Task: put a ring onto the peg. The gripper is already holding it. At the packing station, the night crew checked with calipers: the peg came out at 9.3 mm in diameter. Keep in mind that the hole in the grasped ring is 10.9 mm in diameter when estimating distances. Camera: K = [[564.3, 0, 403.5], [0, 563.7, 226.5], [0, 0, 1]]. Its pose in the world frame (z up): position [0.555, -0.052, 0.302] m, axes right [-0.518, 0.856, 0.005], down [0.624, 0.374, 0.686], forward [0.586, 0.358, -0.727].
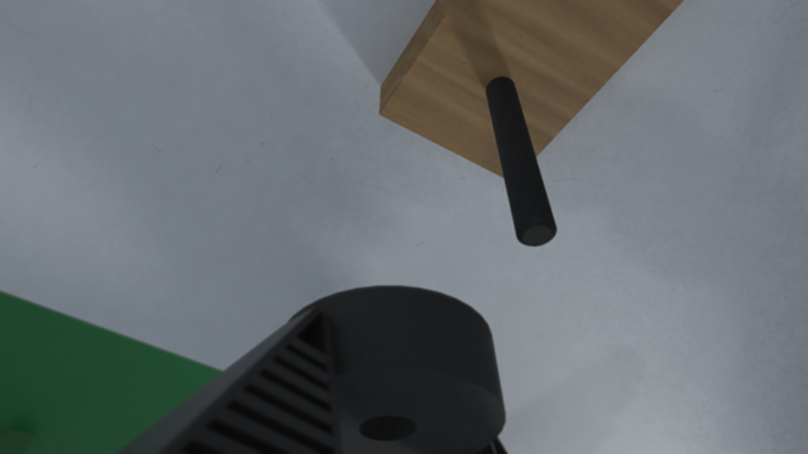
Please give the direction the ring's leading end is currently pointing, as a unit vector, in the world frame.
[-0.03, -0.06, -1.00]
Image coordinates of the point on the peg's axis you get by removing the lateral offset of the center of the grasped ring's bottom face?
[559, 323]
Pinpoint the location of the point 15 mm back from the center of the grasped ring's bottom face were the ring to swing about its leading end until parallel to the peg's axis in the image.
[384, 417]
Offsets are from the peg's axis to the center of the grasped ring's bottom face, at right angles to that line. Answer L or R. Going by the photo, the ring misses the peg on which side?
L
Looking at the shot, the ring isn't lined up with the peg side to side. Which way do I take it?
Right
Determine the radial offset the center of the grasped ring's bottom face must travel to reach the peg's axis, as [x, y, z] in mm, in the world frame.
[-24.9, 24.8, 0.0]
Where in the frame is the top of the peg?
[537, 236]
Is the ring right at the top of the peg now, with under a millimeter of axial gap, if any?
no
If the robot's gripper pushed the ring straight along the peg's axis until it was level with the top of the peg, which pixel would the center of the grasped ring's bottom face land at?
[388, 262]
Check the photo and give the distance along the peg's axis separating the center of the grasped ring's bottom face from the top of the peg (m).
0.0245 m
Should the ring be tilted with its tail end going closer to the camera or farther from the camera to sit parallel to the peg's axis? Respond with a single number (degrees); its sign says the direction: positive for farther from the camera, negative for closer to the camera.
-3
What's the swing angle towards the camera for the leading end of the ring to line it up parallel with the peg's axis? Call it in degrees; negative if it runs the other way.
-3
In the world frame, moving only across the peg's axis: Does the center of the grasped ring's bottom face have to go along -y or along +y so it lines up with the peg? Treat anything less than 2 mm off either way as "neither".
+y
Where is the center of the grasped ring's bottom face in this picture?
[386, 349]
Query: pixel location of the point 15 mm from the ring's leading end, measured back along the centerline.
[387, 419]
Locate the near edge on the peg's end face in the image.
[537, 225]
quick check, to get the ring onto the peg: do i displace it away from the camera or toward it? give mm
toward the camera, 3.4 mm
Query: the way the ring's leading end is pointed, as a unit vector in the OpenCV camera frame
[-0.04, -0.72, 0.69]
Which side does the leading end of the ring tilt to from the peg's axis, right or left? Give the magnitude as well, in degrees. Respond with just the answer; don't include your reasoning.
left, 2 degrees
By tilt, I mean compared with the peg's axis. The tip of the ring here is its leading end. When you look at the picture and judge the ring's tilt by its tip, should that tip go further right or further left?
The tip should go further right.
